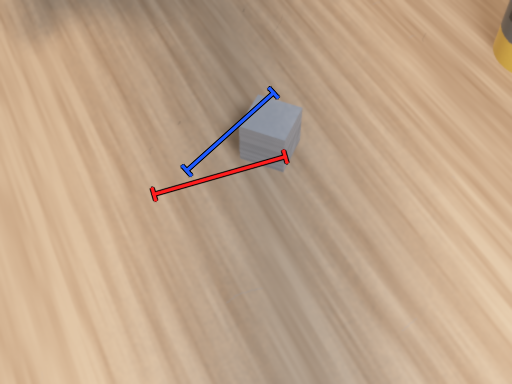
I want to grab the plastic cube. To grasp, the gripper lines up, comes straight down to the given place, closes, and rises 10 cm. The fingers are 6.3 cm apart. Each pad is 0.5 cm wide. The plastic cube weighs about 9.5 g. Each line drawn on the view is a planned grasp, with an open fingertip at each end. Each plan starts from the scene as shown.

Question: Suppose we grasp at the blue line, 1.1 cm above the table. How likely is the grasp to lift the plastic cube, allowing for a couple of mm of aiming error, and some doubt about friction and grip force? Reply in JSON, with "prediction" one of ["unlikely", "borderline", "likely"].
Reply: {"prediction": "unlikely"}

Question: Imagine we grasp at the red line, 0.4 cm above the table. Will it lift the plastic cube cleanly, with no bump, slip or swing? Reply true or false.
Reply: false

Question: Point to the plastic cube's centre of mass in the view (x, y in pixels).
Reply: [270, 133]
